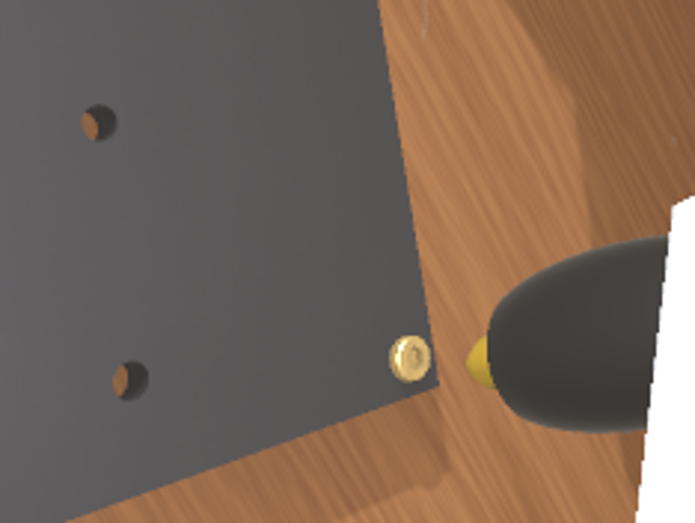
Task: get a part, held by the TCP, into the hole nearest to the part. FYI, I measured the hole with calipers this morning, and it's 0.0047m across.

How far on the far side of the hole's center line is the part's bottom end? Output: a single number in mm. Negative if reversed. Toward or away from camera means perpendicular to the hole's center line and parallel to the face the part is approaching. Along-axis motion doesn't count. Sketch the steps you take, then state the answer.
Tip at [478, 365], hole at [131, 381]
Gap along the axis ≈ 66.4 mm
Pushed straight in, it lands at [97, 367]
Its miss has a component of 34.9 px to the near side
Scale that way ≈ 7.86 px/mm
Offset = 34.9 / 7.86 = 4.4 mm
Final answer: -4.4
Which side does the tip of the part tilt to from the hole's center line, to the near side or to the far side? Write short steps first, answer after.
If it were straight, the part would be seen about 43° from end-on
It's seen about 41° from end-on
Its rear end leans 43 - 41 = 2° to the near side, so its tip points to the far side
Final answer: far side
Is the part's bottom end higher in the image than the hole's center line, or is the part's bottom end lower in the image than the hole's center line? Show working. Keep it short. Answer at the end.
Tip at [478, 365], hole at [131, 381]
Gap along the axis ≈ 66.4 mm
Pushed straight in, it lands at [97, 367]
Its miss has a component of 13.2 px toward the top of the picture
Scale that way ≈ 8.78 px/mm
Offset = 13.2 / 8.78 = 1.5 mm
Final answer: higher
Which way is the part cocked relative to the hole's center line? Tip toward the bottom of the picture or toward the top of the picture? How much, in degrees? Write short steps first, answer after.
Tip at [478, 365]
10 mm back along its center line: [567, 347]
If it were straight, that would be at [572, 364]
The difference has a component of 17.1 px toward the top of the picture
At about 14.31 px/mm, that's 17.1 / 14.31 = 1.2 mm
Its rear end leans asin(1.2 / 10) = 7° that way, so its tip points toward the bottom of the picture
Final answer: 7° down
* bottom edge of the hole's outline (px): [129, 401]
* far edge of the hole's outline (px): [149, 380]
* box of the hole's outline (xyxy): [113, 361, 149, 401]
